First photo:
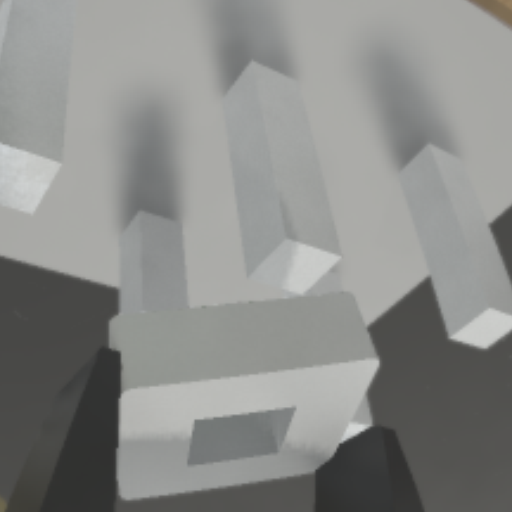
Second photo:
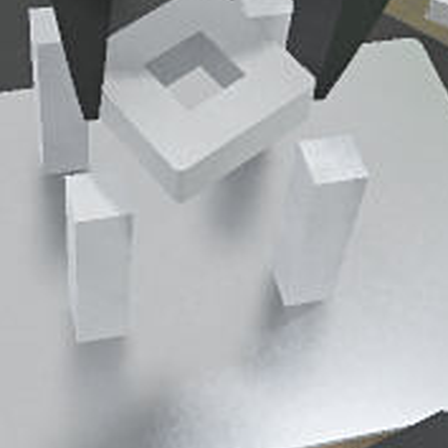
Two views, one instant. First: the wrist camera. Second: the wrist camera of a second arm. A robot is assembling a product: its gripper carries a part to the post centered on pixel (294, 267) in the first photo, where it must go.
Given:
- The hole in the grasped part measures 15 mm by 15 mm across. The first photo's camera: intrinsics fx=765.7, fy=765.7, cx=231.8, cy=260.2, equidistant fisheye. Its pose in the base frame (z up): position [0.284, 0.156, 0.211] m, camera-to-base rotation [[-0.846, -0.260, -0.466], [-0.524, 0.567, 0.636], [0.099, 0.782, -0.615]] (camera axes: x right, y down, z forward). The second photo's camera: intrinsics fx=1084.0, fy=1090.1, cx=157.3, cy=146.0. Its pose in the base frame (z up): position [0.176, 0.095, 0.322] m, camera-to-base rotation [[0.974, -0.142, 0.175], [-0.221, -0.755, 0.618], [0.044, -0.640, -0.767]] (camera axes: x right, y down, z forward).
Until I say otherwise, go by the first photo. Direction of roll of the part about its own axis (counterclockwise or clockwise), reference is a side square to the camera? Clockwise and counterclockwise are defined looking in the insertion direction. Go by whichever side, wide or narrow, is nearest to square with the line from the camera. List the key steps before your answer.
Across its leading end, its midline runs from (109, 383) to (329, 357)
Square to the camera, that would run from (112, 397) to (332, 343)
So it's rolled about 14° clockwise
Answer: Clockwise
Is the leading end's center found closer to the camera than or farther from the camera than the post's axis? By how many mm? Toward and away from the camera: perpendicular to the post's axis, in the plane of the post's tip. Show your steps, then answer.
The first photo: leading end at (222, 371), post at (294, 267)
The second photo: leading end at (194, 105), post at (98, 194)
Let g be the gap along the axis, d the offset away from the first photo's camera, and s the offset to the right in the first photo
s ≈ -14.9 mm
In the first photo it looks 13.8 mm out along the axis: 0.8 g + 0.6 d + 0.04 s = 13.8
In the second photo it looks 20.2 mm across the axis (right is positive): -0.76 d - 0.65 s = 20.2
Solving: g = 28.4 mm, d = -13.8 mm
Answer: Closer, 13.8 mm
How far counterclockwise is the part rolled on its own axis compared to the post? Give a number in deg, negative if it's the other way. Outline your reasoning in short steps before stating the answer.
Across its leading end, its midline runs from (109, 383) to (329, 357)
Matched to the post, that would run from (119, 356) to (310, 382)
So it's rolled about 24° counterclockwise
Answer: 24
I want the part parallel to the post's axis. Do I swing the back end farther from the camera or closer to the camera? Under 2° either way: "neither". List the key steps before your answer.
If it were straight, the part would be seen about 60° from end-on
It's seen about 59° from end-on
Its back end leans 60 - 59 = 1° closer to the camera, so its leading end points farther from the camera
Answer: neither
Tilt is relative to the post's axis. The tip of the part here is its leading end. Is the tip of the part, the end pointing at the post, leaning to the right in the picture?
No
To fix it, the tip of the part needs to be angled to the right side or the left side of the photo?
It needs to be angled to the right side.
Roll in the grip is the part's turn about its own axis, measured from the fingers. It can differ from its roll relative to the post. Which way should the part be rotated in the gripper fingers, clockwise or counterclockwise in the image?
Clockwise
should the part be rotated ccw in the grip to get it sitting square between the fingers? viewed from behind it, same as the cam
no
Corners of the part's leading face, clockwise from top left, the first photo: (108, 314), (356, 289), (307, 411), (110, 437)
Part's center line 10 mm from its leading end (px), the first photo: (236, 426)
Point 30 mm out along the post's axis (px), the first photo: (319, 406)
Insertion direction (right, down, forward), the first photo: [-0.10, -0.78, 0.62]
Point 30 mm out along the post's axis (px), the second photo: (99, 107)
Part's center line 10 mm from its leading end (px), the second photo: (194, 76)
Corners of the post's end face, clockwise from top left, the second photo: (65, 176), (121, 168), (133, 213), (75, 222)
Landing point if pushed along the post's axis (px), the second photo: (185, 186)
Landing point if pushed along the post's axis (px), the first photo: (208, 233)
